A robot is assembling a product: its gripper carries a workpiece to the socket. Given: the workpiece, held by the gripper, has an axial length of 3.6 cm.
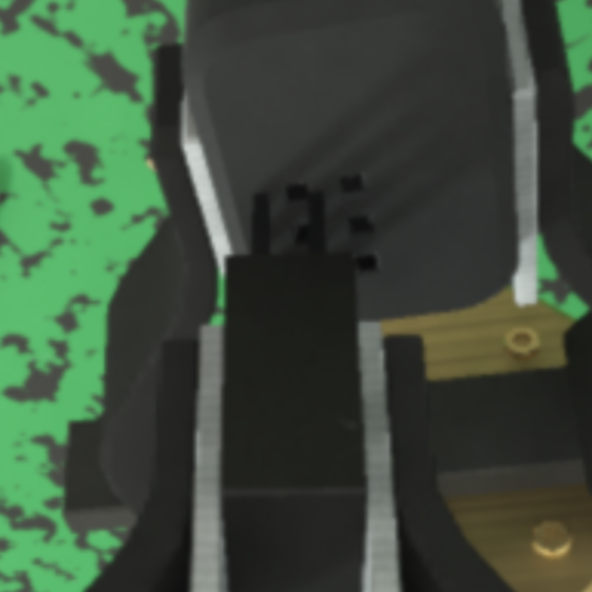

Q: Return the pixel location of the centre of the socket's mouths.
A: x=333, y=230
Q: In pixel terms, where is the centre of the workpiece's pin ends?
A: x=288, y=238
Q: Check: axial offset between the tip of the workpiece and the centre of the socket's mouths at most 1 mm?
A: yes
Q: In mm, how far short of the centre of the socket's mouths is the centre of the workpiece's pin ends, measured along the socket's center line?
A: 0.1 mm
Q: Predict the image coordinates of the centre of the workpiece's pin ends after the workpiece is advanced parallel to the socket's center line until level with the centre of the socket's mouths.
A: x=288, y=237
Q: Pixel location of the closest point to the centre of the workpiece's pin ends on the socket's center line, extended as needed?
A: x=333, y=231
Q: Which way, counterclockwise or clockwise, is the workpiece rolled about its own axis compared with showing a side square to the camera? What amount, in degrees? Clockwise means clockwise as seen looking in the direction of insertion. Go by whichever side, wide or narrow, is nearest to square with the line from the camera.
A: 0°
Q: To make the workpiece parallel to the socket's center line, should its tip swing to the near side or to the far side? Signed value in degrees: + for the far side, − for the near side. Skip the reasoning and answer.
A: 0
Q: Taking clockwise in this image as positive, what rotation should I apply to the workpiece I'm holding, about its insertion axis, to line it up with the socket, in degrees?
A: -9°
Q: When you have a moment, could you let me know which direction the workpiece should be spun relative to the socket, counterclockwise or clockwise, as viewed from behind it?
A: Counterclockwise
